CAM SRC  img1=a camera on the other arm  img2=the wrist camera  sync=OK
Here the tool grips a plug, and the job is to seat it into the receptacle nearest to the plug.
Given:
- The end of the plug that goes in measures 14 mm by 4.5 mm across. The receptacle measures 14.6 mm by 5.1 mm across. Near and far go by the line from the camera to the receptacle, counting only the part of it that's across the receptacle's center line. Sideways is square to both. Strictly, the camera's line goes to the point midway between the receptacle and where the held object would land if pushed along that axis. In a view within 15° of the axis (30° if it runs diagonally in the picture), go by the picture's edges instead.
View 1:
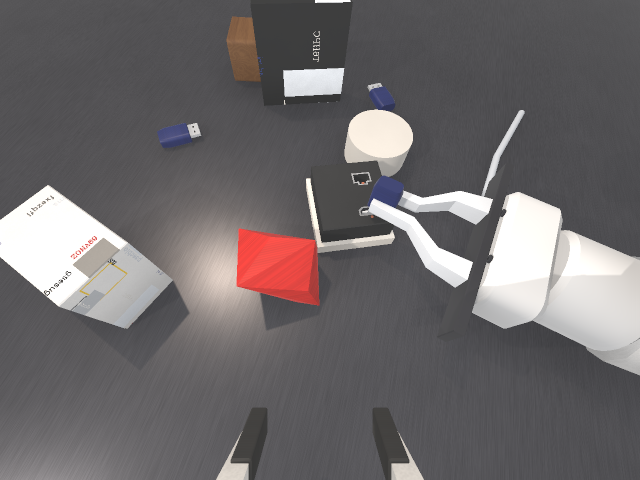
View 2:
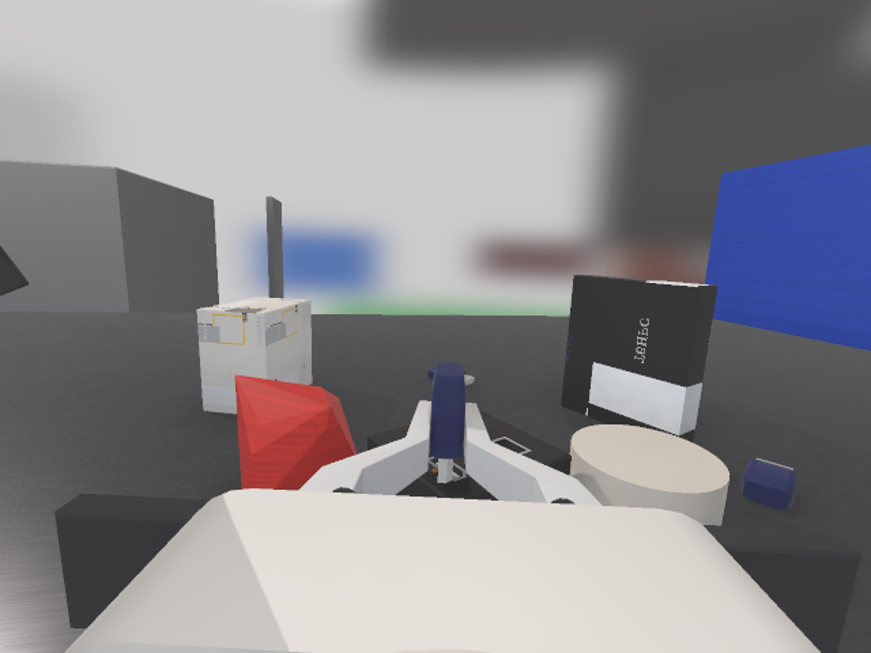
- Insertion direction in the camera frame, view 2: [-0.04, 0.98, 0.18]
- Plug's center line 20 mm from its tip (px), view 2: (447, 413)
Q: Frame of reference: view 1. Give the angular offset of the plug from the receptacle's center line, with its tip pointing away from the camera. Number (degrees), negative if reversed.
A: 0
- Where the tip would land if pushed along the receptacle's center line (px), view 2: (444, 476)
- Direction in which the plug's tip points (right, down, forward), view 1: [-0.05, 0.44, 0.90]
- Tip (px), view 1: (378, 213)
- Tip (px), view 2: (445, 471)
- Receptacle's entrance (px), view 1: (370, 210)
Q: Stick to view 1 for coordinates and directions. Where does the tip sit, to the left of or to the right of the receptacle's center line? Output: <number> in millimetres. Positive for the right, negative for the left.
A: 6
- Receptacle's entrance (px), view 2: (447, 467)
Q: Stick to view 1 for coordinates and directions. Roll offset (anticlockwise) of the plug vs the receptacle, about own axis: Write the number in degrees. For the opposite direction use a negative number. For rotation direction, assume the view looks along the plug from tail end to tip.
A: -37
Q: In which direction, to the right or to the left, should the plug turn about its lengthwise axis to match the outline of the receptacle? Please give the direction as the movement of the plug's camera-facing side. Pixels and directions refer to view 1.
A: Right
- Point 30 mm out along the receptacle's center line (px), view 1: (380, 185)
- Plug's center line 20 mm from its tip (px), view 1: (385, 197)
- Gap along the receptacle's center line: 2 mm
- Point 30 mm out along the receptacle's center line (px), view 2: (451, 381)
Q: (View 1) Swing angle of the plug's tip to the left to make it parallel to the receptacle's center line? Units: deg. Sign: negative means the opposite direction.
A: 0
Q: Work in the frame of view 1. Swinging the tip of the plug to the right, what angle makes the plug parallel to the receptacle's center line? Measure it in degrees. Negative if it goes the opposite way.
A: 0
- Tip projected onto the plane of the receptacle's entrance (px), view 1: (377, 215)
